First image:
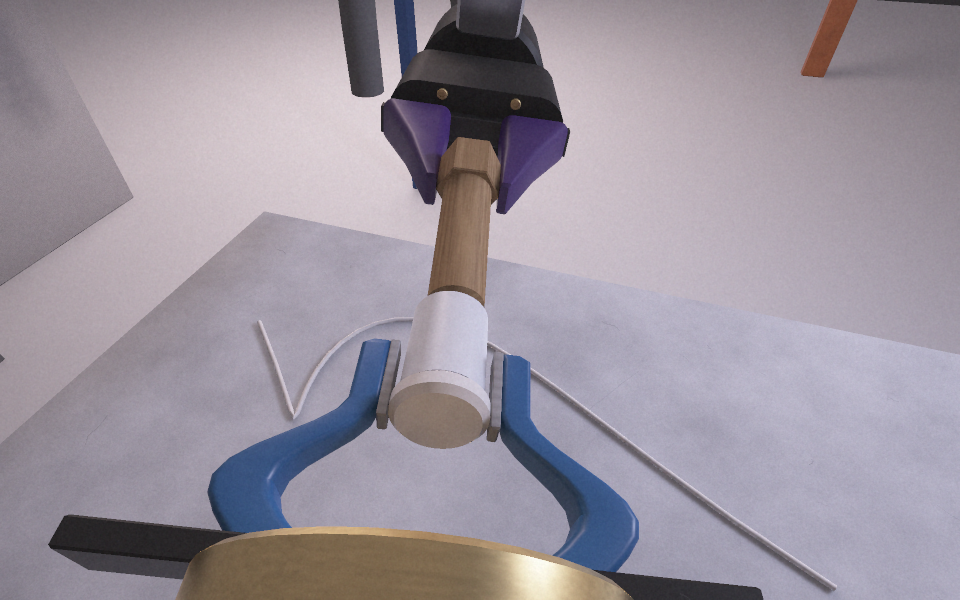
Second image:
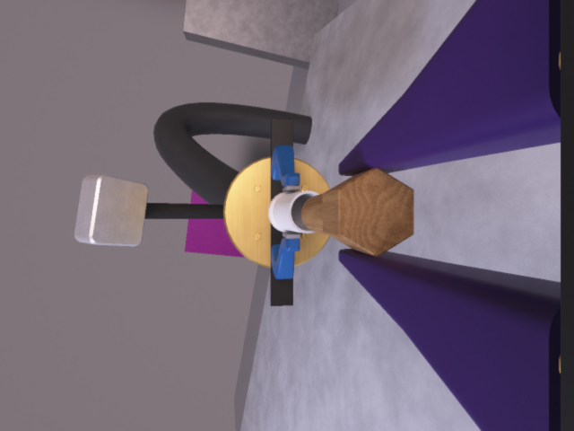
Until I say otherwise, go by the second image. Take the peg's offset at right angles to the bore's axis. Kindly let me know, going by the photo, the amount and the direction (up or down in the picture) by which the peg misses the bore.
Down, 0.8 mm

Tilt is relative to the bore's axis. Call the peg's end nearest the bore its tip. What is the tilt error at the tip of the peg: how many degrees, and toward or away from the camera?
11.2° away from the camera

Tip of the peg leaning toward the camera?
No

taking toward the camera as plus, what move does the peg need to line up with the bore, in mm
+2.2 mm

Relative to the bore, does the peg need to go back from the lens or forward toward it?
Forward toward the lens, 2.2 mm.

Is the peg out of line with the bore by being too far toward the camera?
No
